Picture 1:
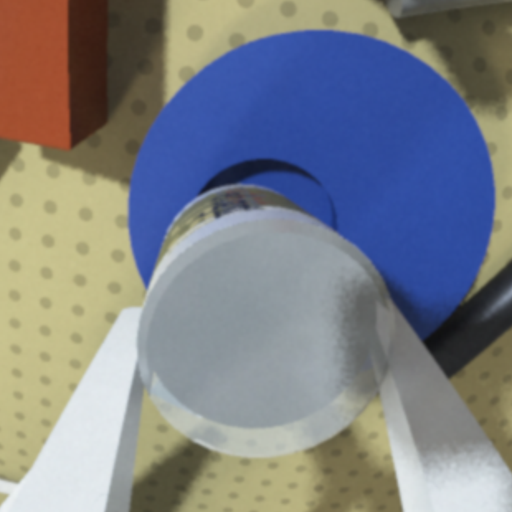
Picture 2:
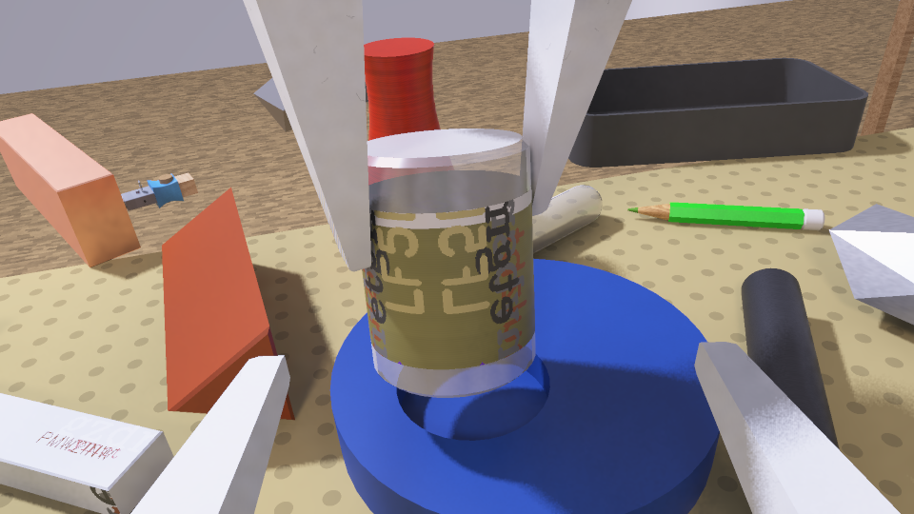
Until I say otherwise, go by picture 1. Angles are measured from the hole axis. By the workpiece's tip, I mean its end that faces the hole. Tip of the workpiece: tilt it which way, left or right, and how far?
5° to the right
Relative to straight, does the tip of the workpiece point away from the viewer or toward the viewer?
away
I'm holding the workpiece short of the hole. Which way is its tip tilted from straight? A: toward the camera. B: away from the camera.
B
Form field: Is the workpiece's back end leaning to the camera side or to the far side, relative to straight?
The back end leans 11° to the camera side.
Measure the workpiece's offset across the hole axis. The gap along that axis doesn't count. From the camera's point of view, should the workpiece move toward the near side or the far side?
Toward the near side.
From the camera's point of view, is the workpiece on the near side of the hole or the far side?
The far side.
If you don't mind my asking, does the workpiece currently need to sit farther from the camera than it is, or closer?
closer
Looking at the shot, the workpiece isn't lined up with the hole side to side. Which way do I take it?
Right
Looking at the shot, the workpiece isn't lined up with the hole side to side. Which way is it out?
Left
